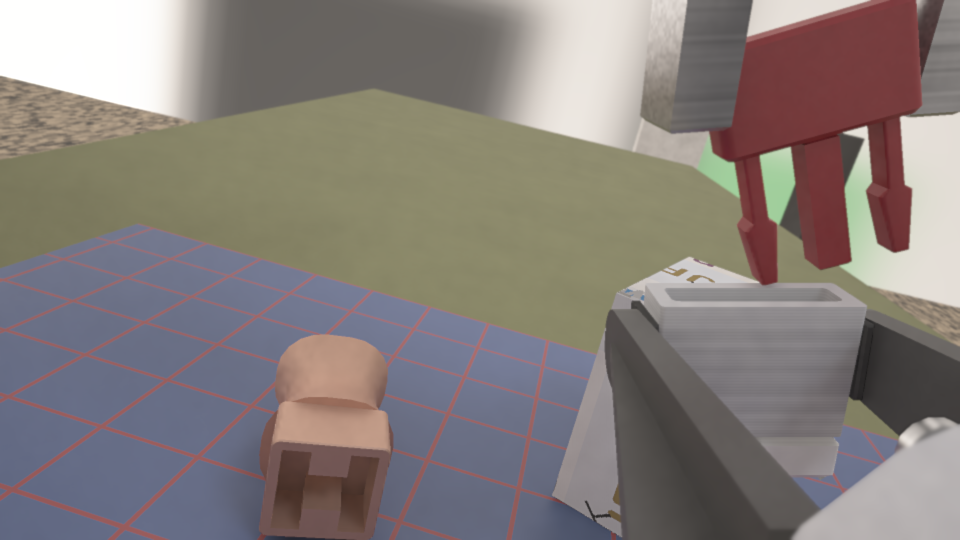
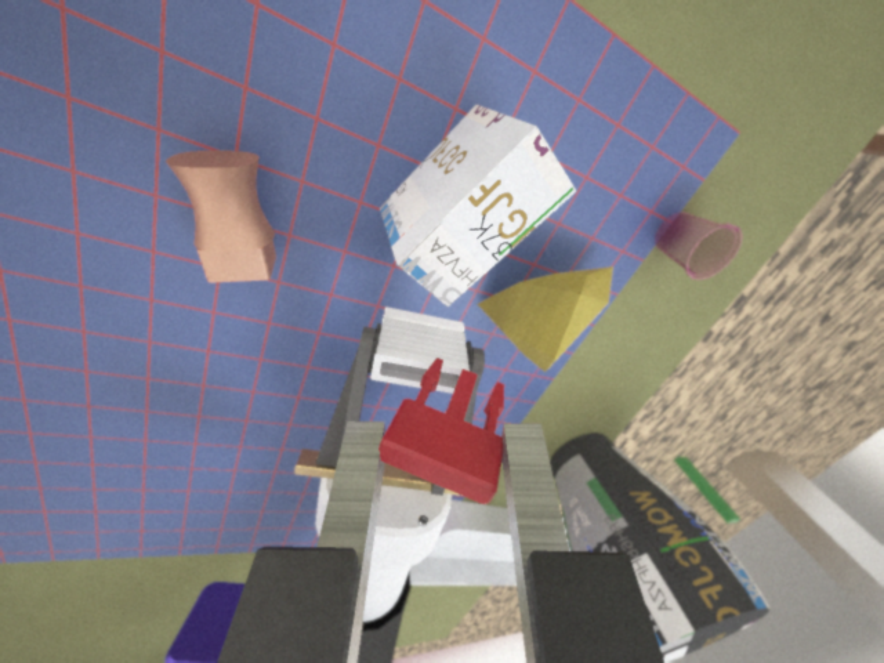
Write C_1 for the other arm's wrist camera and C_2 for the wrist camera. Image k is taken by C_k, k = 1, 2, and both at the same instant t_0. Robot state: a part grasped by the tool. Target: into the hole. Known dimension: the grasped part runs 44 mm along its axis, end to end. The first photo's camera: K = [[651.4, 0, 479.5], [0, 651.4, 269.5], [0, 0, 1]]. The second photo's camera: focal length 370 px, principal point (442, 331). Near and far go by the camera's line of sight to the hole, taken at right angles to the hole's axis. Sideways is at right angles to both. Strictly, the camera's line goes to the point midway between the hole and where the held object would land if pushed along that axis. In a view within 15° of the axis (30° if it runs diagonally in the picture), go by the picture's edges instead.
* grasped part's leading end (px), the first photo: (828, 262)
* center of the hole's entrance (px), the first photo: (751, 294)
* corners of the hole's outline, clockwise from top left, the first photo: (662, 287), (825, 287), (845, 301), (673, 301)
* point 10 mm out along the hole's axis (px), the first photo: (758, 240)
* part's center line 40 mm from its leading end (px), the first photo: (803, 45)
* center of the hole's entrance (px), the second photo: (420, 375)
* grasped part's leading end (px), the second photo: (467, 376)
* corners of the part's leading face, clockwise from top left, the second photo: (436, 356), (505, 384), (499, 396), (432, 369)
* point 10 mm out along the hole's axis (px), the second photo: (419, 393)
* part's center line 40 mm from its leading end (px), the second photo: (438, 464)
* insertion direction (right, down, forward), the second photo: [-0.02, -0.55, 0.83]
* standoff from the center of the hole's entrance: 3.9 mm
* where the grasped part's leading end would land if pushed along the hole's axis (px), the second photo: (467, 369)
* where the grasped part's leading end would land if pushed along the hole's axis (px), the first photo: (824, 282)
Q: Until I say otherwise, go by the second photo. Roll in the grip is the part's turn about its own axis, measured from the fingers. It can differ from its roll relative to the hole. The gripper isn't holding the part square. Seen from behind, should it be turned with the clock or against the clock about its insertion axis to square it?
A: It should be turned against the clock.
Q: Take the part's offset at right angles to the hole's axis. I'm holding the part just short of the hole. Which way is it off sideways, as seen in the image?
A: Right.
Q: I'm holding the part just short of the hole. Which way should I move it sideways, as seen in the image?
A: Left.
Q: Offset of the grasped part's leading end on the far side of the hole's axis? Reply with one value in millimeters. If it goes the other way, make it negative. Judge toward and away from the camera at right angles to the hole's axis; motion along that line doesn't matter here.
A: -1.8
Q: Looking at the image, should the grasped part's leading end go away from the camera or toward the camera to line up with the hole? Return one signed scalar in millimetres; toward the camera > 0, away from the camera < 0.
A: -1.8
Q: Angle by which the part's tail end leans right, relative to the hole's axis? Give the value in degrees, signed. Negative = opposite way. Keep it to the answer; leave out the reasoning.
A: -16
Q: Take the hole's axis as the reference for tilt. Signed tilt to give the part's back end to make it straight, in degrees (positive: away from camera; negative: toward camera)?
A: +3°
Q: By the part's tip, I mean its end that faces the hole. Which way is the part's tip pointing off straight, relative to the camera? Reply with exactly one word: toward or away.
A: away
